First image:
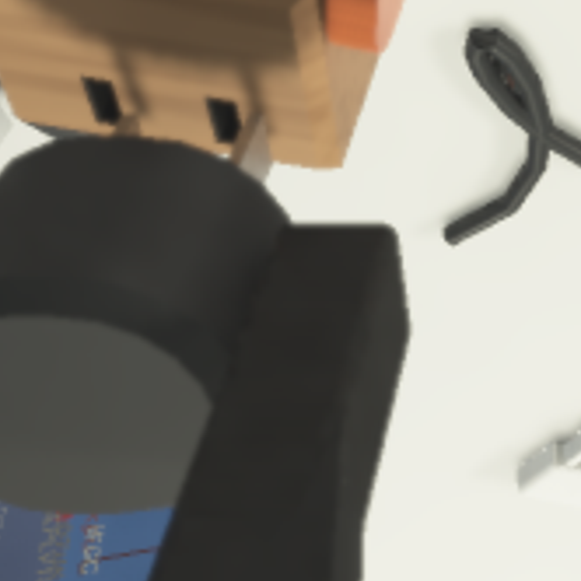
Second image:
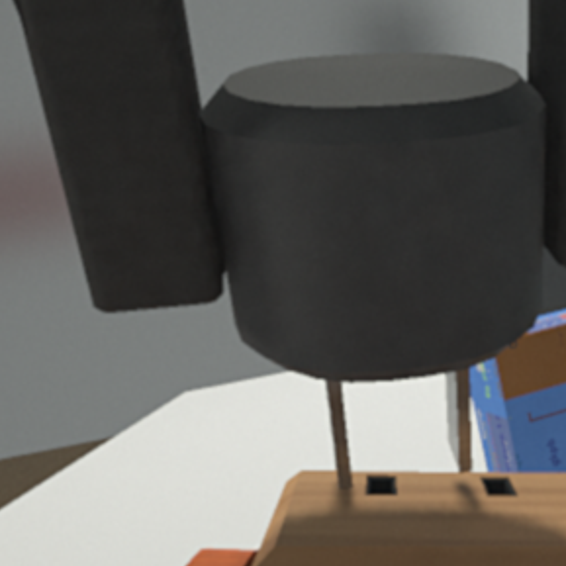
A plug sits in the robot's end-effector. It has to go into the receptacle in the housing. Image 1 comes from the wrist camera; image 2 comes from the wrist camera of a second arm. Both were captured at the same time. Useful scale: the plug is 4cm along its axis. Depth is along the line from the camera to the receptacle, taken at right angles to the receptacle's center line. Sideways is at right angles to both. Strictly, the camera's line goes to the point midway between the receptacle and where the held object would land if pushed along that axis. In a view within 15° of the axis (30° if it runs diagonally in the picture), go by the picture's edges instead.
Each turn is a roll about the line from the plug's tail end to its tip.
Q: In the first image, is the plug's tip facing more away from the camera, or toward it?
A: Away

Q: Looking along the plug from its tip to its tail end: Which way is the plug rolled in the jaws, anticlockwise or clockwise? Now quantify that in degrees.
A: 0°
